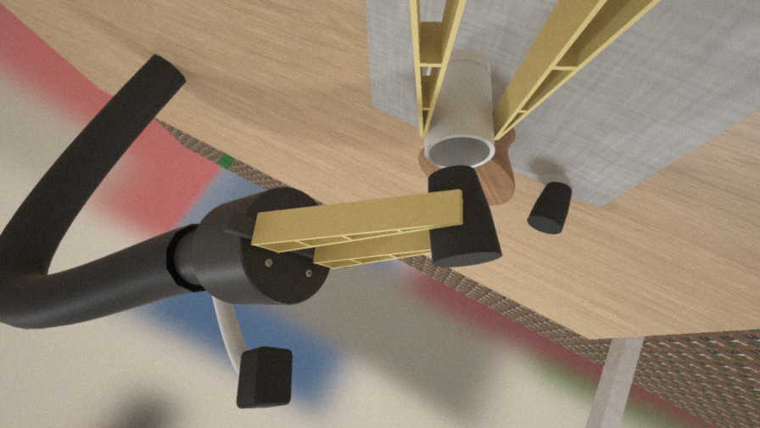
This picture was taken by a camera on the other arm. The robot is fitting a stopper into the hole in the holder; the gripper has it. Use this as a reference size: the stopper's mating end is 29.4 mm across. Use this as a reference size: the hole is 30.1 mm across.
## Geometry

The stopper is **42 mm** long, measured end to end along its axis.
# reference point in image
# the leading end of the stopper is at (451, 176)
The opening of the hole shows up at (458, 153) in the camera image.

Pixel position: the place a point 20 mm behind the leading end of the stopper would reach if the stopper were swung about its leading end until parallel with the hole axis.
(451, 213)

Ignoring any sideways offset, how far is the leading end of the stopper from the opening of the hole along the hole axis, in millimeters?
12.6 mm

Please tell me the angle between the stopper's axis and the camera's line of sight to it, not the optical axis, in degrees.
66

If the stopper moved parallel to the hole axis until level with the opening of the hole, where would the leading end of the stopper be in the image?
(451, 154)

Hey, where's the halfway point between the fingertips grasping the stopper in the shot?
(476, 218)

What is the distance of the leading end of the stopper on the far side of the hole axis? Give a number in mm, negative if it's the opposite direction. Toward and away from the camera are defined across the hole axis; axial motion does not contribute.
0.2

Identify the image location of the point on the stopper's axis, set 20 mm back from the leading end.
(458, 214)

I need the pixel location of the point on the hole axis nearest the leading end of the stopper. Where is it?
(459, 175)

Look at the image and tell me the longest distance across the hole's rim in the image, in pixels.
61

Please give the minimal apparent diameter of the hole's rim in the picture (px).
30

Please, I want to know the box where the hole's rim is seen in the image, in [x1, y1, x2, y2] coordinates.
[428, 137, 489, 167]

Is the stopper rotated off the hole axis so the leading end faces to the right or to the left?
left

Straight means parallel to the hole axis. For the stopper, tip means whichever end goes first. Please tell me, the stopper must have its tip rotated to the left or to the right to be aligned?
To the right.
